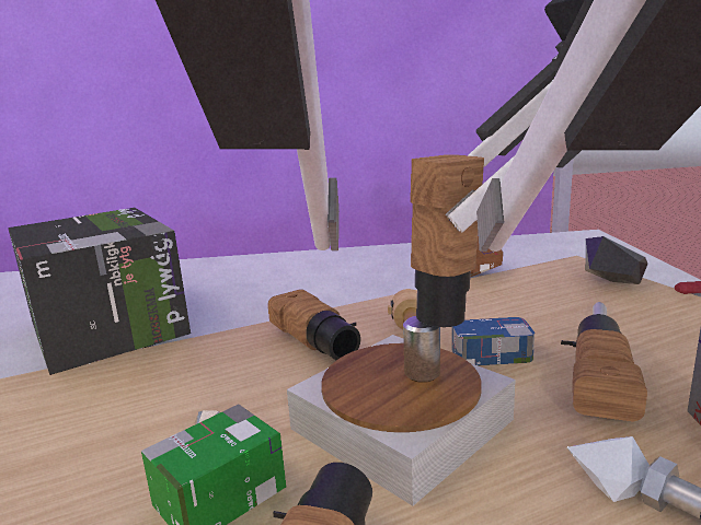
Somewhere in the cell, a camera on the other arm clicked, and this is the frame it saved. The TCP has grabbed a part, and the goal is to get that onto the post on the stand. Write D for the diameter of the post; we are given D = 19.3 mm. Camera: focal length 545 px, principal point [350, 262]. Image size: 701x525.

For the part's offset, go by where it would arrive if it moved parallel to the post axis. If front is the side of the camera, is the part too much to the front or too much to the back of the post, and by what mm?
Too much to the back, 3.2 mm.
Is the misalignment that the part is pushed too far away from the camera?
Yes
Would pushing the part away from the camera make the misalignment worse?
Yes
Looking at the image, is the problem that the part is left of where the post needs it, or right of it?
It's right of it.
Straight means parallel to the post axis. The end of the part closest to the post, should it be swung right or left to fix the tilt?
It should be swung right.
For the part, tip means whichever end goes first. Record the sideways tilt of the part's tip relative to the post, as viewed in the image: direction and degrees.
Left, 3°
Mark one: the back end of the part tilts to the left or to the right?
right
